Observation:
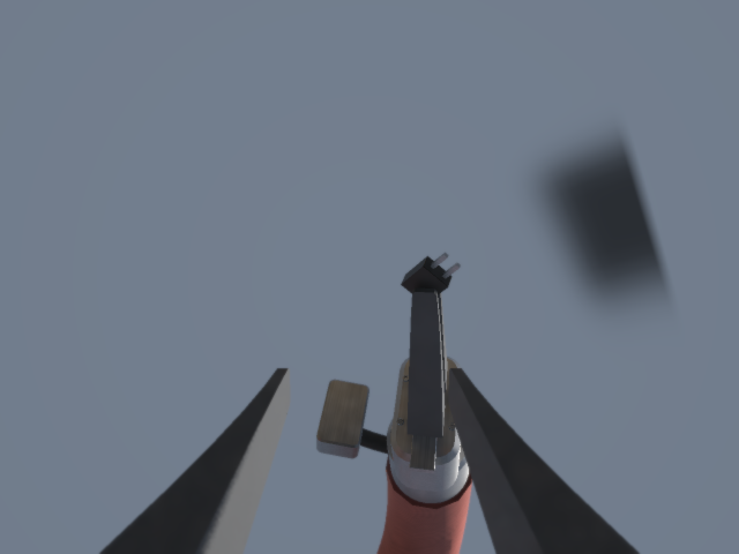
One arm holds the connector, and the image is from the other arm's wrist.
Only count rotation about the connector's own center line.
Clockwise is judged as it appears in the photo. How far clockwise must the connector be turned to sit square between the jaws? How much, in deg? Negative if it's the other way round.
-13
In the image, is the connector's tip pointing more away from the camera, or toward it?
Toward
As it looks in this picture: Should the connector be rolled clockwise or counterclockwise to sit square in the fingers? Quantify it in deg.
Counterclockwise, 13 degrees
